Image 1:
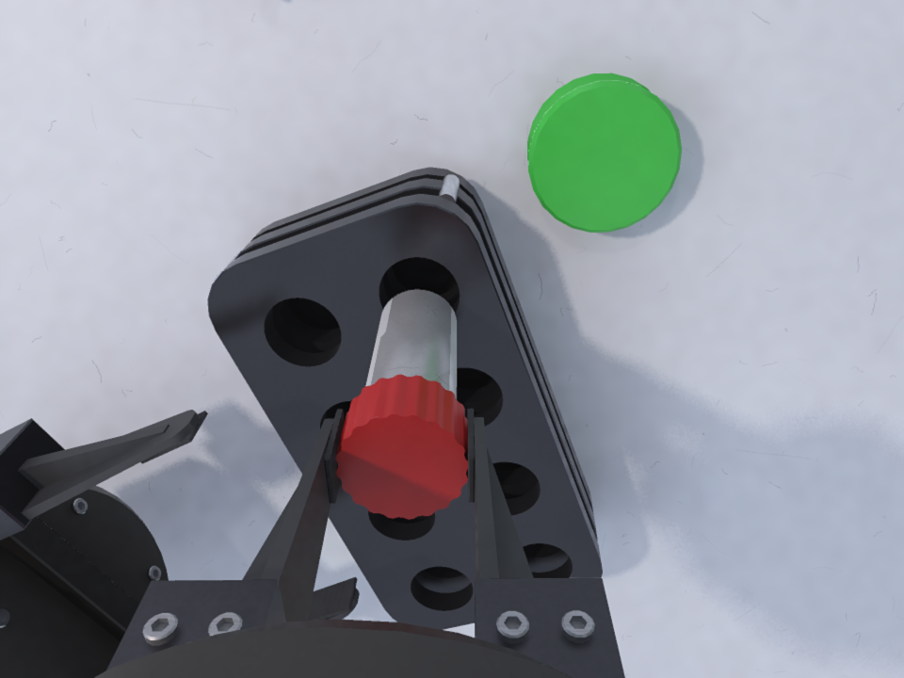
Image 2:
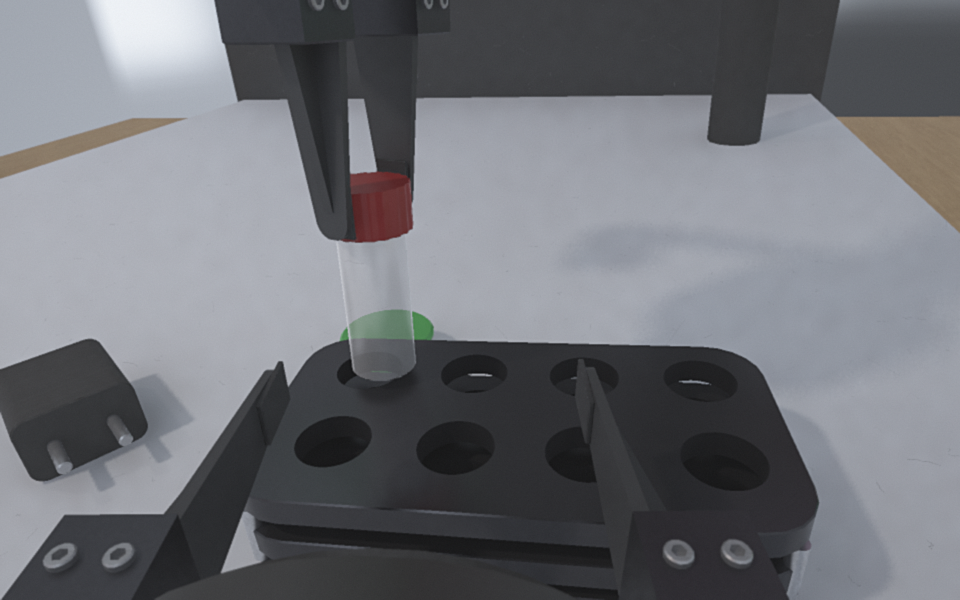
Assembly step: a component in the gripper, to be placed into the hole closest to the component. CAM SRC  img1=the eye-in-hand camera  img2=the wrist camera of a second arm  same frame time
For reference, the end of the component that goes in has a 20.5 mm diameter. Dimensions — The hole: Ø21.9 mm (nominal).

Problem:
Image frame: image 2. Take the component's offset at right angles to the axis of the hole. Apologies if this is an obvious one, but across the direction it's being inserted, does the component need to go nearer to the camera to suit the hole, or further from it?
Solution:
further

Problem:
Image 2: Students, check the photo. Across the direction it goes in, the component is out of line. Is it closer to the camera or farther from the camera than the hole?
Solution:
Closer

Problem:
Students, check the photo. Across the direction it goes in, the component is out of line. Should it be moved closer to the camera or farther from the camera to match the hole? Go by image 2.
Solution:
Farther

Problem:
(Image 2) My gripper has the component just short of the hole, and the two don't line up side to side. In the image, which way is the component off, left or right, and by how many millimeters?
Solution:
Right, 5.0 mm

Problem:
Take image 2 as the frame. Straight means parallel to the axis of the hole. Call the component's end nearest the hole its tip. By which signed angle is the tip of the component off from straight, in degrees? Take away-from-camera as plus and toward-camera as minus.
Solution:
-2°

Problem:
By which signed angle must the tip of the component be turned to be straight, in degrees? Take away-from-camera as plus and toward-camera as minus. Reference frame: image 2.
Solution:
+2°

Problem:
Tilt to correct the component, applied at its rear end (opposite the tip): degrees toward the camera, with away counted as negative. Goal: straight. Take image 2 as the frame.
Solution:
2°

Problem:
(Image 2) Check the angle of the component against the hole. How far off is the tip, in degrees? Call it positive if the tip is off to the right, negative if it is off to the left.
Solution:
-2°

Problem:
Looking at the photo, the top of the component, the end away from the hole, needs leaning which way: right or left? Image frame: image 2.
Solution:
left
